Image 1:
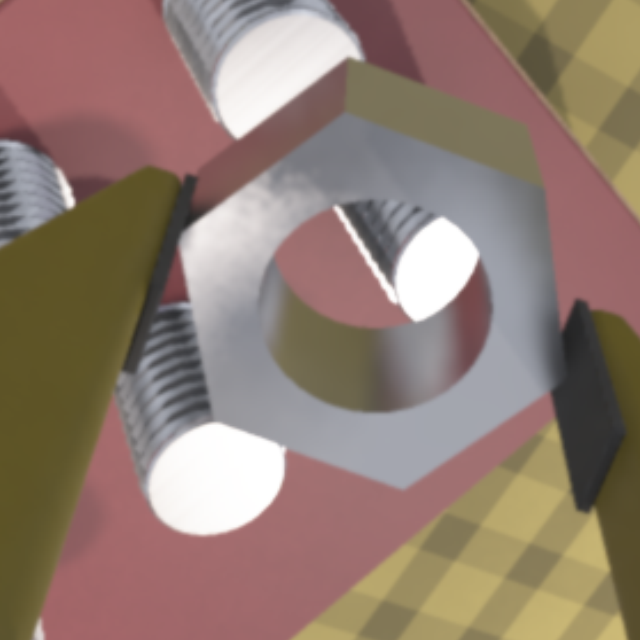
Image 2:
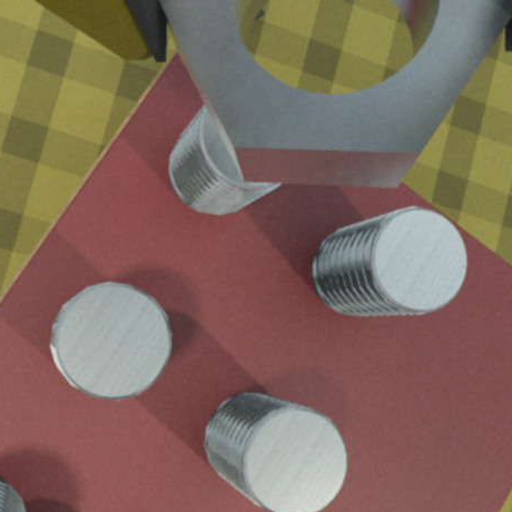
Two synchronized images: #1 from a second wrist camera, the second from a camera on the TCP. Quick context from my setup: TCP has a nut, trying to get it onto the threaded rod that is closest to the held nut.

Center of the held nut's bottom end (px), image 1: (375, 233)
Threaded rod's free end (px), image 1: (290, 85)
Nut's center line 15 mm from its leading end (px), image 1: (375, 287)
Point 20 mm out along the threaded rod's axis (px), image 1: (331, 146)
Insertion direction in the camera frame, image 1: [-0.31, -0.41, 0.86]
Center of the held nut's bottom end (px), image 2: (326, 56)
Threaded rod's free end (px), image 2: (253, 134)
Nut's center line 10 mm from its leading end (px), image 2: (330, 28)
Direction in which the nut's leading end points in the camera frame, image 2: [0.12, 0.05, 0.99]
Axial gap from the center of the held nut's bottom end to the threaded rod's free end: 44.6 mm
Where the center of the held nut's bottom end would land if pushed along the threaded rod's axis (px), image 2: (244, 133)
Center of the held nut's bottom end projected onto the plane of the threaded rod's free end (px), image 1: (278, 82)
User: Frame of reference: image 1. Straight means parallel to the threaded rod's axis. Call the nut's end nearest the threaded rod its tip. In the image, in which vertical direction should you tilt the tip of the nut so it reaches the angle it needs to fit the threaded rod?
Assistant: Up
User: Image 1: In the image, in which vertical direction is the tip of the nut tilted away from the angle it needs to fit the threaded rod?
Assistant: Down
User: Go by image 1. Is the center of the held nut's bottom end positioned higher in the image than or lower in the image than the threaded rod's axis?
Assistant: Higher
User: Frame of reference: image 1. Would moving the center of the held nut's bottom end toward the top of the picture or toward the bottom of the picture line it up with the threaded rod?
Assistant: Down
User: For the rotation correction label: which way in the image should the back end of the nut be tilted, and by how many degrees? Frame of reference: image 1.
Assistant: Right, 18°
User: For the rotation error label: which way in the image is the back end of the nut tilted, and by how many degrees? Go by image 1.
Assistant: Left, 18°
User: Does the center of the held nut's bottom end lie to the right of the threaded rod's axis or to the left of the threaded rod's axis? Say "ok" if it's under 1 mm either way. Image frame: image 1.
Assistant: Left
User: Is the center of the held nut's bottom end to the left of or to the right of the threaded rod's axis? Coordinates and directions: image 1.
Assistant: Left
